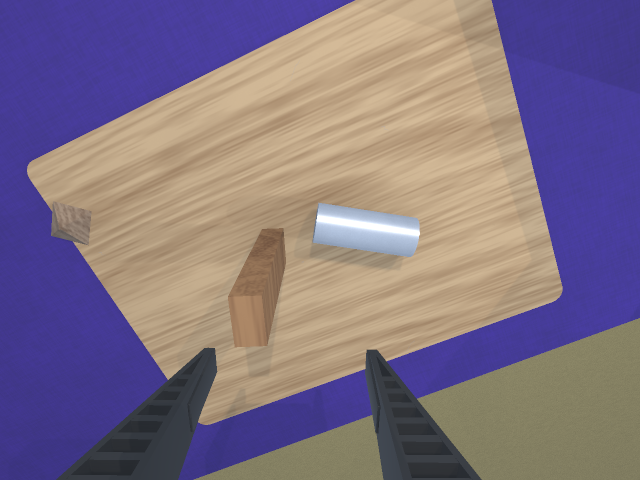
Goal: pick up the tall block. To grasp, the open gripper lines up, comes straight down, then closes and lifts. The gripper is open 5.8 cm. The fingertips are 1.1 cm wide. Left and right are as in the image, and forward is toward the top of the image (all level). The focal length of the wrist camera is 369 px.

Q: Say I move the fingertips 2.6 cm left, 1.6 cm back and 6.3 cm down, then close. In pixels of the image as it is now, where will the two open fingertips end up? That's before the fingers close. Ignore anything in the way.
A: (203, 314) and (306, 315)

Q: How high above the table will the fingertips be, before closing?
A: 8.9 cm

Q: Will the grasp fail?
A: No.
